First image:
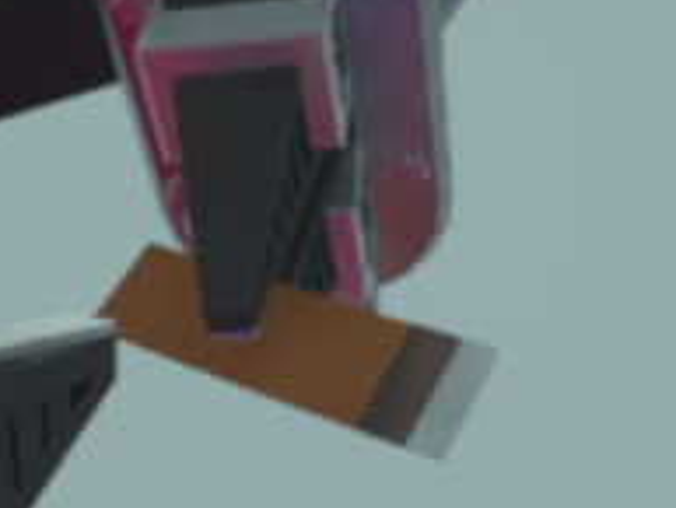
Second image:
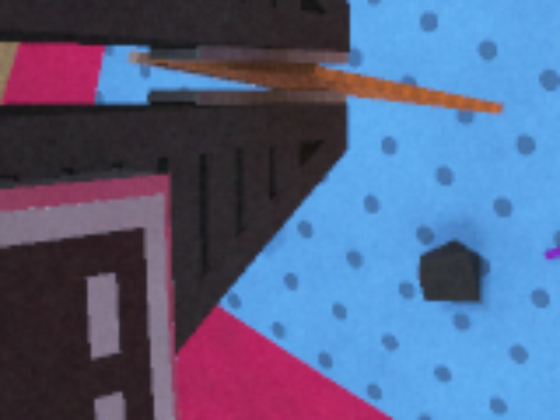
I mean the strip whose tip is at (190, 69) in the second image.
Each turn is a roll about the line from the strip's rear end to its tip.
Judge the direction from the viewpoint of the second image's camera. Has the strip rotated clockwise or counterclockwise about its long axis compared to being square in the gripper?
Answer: clockwise

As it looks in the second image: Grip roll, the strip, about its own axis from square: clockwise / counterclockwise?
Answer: clockwise

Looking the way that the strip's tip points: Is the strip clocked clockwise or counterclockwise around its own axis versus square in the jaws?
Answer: clockwise
